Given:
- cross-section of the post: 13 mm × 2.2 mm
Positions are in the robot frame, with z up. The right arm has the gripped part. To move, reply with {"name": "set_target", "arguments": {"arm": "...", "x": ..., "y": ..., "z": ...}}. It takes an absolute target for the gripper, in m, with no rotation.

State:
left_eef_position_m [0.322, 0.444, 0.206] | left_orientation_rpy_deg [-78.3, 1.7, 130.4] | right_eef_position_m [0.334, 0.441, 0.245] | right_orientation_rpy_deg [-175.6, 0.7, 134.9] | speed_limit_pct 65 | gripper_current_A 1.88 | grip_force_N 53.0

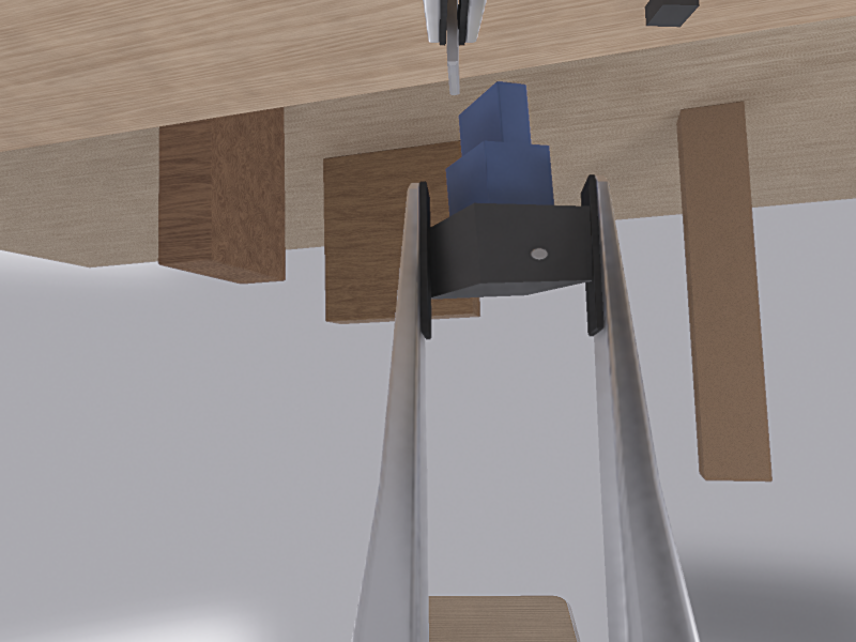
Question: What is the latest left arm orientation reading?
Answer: [-78.3, 1.7, 130.4]

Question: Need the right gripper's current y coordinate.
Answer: 0.441 m
